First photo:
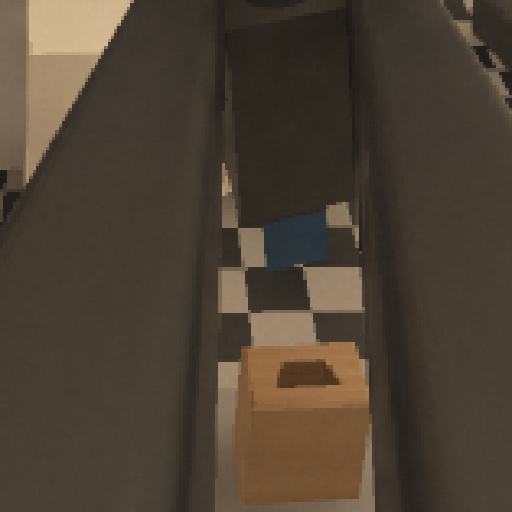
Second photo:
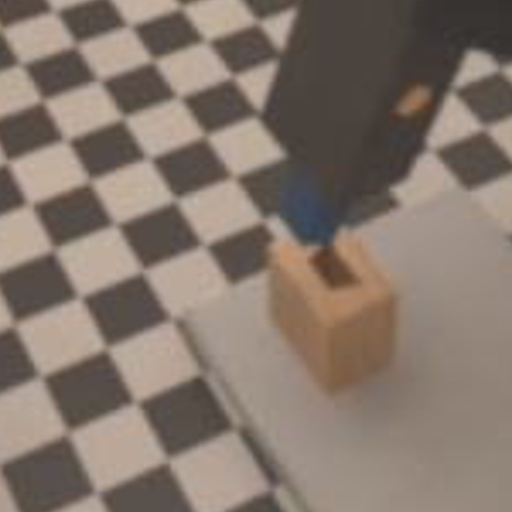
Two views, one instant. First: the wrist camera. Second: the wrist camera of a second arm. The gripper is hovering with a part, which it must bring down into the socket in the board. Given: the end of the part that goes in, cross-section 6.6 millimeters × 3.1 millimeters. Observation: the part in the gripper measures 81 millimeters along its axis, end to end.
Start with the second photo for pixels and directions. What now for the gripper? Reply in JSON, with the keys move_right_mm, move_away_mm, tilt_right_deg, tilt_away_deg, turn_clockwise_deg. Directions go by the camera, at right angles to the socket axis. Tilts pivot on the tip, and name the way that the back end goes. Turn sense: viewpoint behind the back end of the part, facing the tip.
{"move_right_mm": 3.2, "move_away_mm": 3.8, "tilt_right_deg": -15, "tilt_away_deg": 2, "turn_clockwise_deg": 6}
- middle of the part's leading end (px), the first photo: (293,254)
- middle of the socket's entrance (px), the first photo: (305,372)
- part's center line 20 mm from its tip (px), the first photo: (286,117)
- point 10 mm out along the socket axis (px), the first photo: (315,293)
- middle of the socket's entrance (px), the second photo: (331,267)
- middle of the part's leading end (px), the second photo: (300,226)
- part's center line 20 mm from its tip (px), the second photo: (357,89)
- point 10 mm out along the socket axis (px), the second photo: (333,203)
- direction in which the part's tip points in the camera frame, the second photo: [-0.23, 0.71, 0.67]
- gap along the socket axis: 11.0 mm
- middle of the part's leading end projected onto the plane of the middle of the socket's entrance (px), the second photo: (300,296)
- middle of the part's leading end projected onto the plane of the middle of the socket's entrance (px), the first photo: (283,339)
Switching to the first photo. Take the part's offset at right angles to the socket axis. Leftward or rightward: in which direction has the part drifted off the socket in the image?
Leftward
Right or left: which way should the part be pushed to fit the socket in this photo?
It should be pushed to the right.
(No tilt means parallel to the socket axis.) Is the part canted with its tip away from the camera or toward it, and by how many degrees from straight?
Tip away from the camera, 14°
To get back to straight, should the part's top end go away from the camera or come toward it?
Away
